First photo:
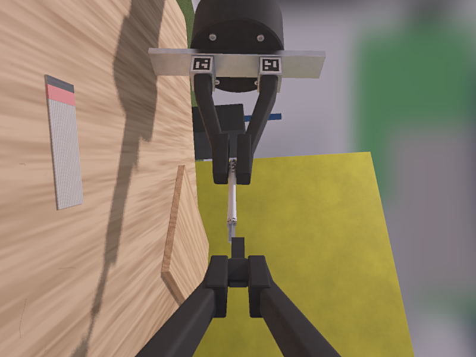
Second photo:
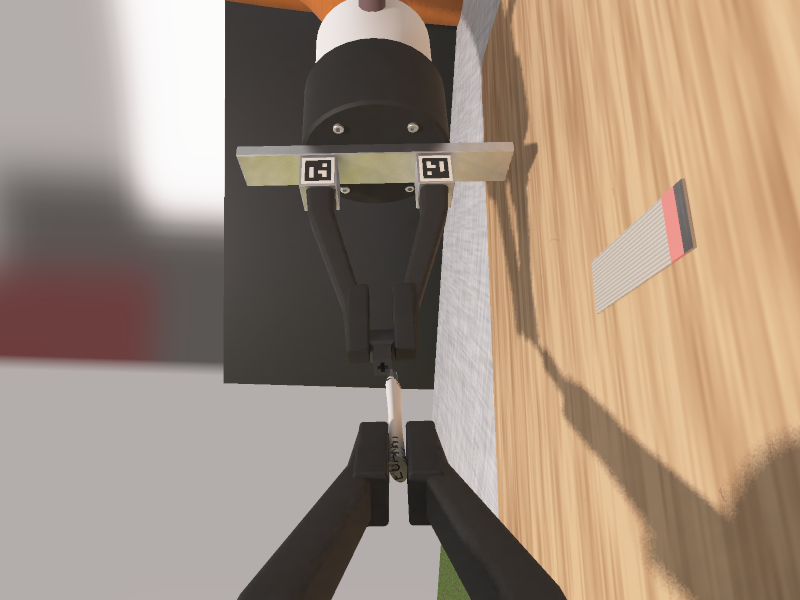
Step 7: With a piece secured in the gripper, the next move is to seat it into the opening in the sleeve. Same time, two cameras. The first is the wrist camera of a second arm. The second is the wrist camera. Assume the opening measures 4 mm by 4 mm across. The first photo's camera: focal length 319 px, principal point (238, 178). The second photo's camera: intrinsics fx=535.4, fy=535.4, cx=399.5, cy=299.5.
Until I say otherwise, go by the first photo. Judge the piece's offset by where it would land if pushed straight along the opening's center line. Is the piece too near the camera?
No

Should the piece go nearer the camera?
Yes

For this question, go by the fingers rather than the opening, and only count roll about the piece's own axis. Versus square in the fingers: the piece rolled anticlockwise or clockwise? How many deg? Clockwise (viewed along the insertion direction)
Unclear from this view: probably between 6° anticlockwise and 34° anticlockwise. A closer look or another angle would help.

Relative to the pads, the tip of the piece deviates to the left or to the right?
Right

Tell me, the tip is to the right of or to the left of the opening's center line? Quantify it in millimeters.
Left, 3.5 mm

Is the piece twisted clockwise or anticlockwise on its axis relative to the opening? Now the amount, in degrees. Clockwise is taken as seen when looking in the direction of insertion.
Hard to tell from this view: probably between 2° clockwise and 27° anticlockwise. I'd look again from closer, or from another side.

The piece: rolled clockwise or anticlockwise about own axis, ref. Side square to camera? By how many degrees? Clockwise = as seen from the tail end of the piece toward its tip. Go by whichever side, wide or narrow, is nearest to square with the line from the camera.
Can't tell exactly from this view: probably between 43° clockwise and 27° anticlockwise. A closer look or another angle would help.
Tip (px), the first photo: (231, 241)
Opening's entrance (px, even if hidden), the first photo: (237, 240)
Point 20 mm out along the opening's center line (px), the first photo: (237, 208)
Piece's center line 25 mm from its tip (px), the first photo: (231, 202)
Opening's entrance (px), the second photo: (382, 367)
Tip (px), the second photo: (392, 372)
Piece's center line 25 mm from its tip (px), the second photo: (394, 410)
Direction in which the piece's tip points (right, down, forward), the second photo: [-0.04, -0.38, 0.92]
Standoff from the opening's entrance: 0.2 mm
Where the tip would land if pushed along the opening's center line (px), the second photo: (392, 372)
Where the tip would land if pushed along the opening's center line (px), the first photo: (231, 242)
